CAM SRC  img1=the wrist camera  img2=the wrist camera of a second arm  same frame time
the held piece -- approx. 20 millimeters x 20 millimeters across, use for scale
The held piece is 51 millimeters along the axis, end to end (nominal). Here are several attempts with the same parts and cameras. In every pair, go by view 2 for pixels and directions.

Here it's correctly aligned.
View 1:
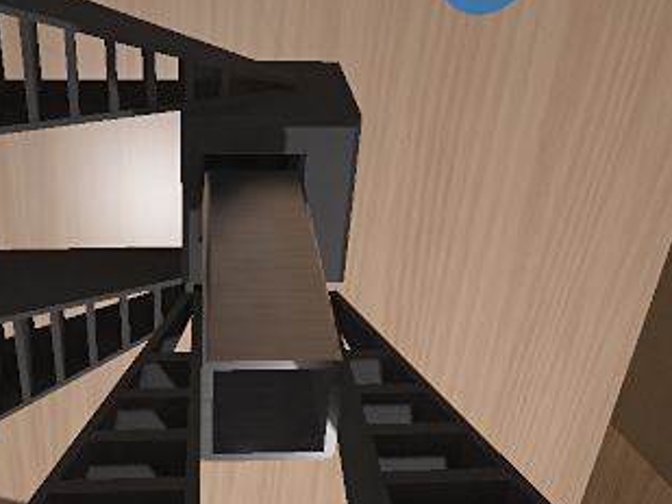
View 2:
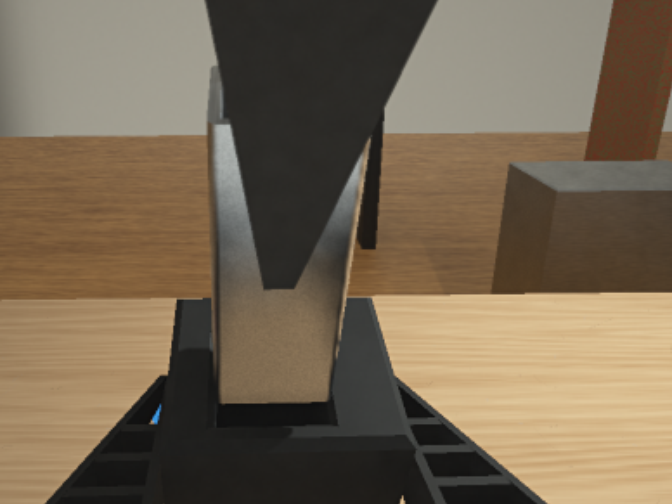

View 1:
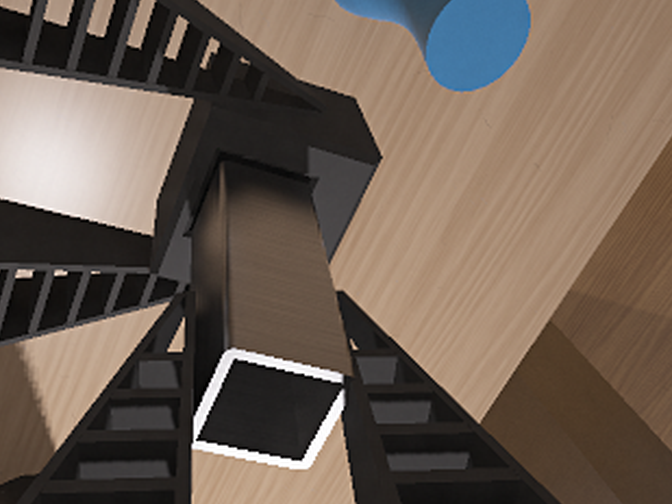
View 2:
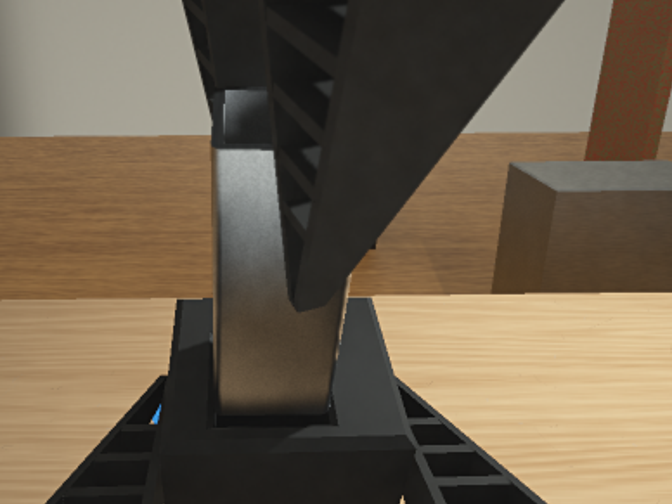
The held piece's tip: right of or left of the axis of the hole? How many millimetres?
0.0 mm

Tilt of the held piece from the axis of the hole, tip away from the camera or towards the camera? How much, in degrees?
0°

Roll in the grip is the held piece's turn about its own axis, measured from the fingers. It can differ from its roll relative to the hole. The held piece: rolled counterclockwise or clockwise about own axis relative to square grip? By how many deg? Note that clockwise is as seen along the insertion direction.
clockwise, 18°

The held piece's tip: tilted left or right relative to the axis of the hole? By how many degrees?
left, 1°
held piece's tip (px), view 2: (269, 368)
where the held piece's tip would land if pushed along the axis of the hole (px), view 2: (268, 374)
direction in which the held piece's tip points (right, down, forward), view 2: [-0.04, 0.82, 0.56]

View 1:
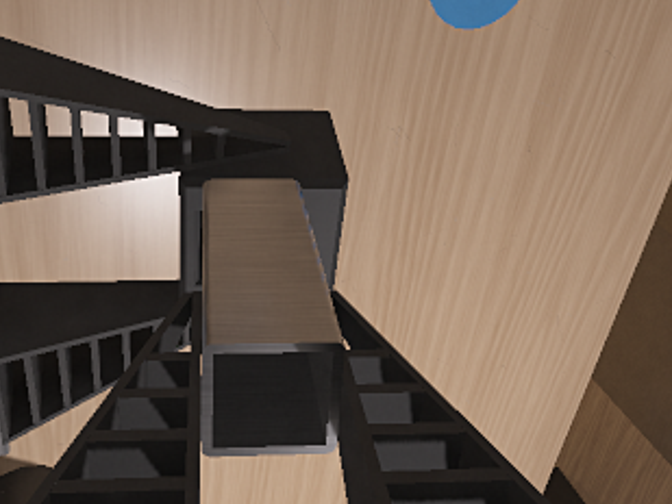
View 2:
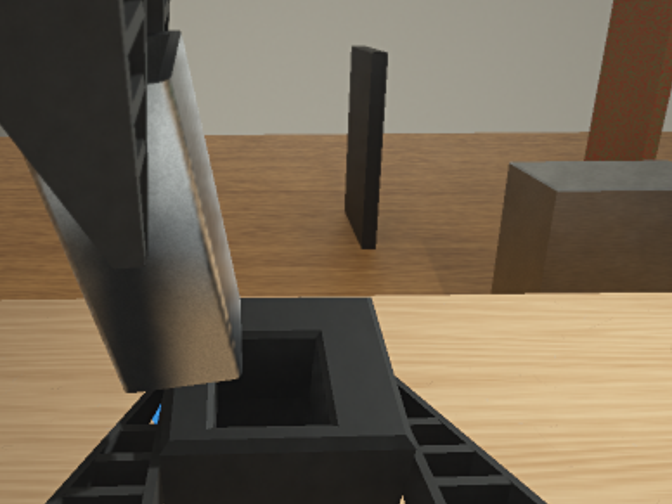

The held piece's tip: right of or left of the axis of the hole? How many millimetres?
left, 15.1 mm

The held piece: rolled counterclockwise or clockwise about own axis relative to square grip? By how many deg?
0°

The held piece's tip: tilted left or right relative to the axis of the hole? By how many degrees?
right, 10°
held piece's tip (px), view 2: (185, 340)
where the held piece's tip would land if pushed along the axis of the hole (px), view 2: (187, 374)
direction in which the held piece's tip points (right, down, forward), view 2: [0.14, 0.82, 0.56]

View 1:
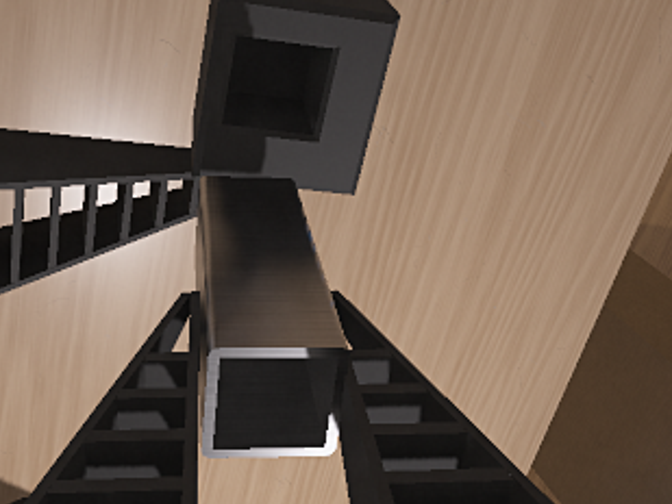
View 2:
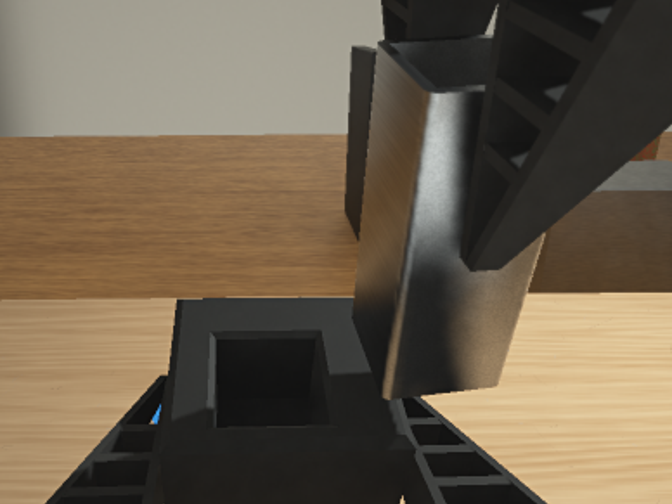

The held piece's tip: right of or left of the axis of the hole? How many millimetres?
right, 25.8 mm

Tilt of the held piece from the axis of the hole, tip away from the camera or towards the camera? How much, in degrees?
0°

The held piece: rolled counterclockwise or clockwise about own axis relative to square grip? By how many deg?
clockwise, 3°

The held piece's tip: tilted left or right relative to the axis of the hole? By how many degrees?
right, 3°
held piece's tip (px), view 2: (420, 347)
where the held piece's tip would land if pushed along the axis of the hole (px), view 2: (409, 387)
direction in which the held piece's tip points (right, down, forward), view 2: [0.02, 0.84, 0.55]

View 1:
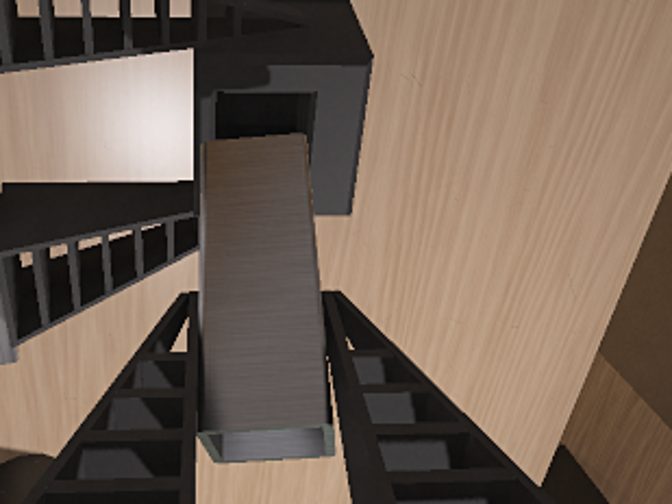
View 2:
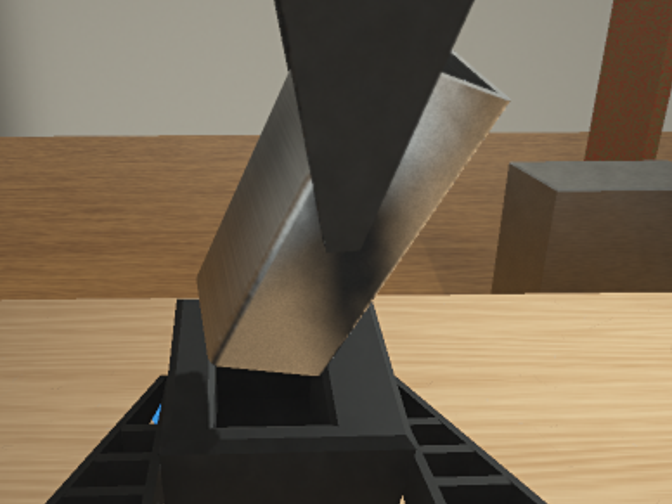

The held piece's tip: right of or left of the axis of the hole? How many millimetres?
left, 2.5 mm

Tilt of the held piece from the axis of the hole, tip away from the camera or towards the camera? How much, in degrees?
towards, 2°

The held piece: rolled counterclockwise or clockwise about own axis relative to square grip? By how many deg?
counterclockwise, 9°

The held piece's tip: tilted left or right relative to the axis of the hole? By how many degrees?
left, 21°
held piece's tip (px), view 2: (257, 322)
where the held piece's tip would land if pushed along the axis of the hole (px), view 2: (255, 383)
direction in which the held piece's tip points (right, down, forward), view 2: [-0.38, 0.77, 0.51]
